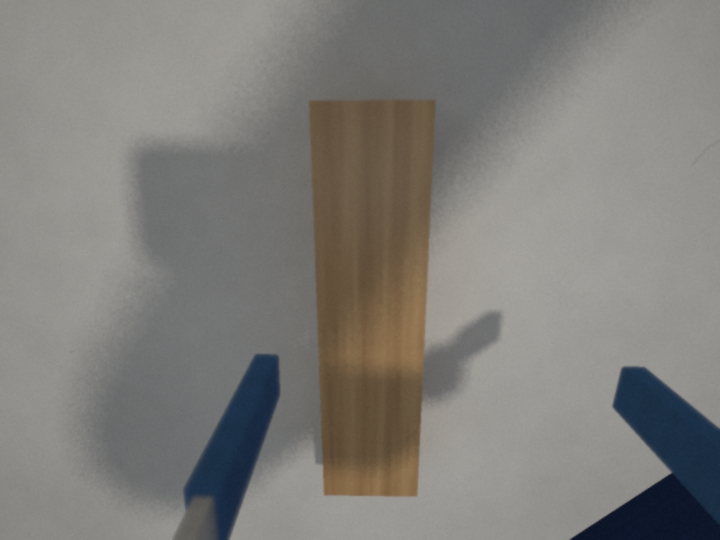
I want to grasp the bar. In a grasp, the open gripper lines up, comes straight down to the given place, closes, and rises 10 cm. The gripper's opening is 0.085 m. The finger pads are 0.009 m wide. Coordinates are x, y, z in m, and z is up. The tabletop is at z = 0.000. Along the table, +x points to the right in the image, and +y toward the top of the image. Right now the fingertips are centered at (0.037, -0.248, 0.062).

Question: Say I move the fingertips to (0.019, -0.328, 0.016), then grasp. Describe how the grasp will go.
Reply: It's held firmly, and lifts cleanly.
